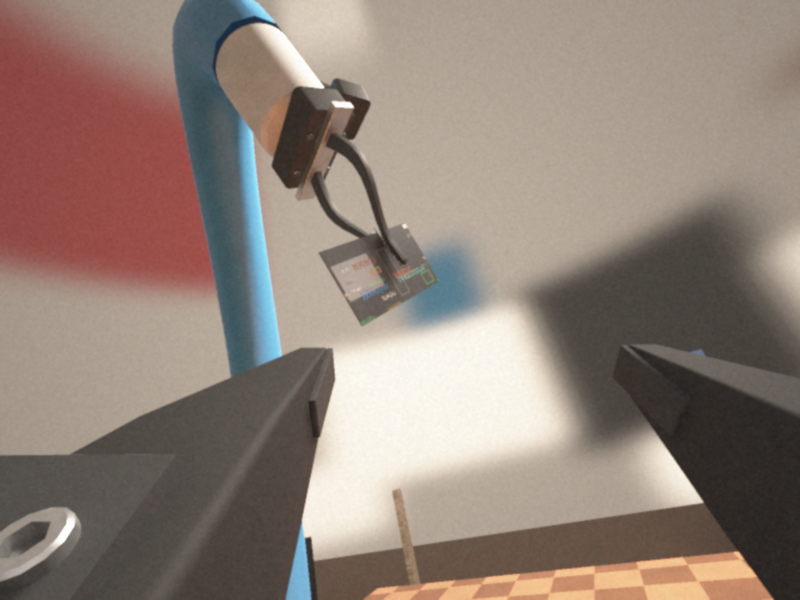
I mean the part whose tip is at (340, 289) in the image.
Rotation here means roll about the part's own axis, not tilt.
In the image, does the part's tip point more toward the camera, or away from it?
toward

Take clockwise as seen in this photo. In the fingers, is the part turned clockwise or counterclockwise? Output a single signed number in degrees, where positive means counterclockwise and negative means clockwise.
-9

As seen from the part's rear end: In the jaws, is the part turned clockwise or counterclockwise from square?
counterclockwise

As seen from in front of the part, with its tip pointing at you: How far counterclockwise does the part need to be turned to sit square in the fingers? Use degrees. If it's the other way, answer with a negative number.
9

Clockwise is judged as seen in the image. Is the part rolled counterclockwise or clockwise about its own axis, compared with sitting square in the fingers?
clockwise
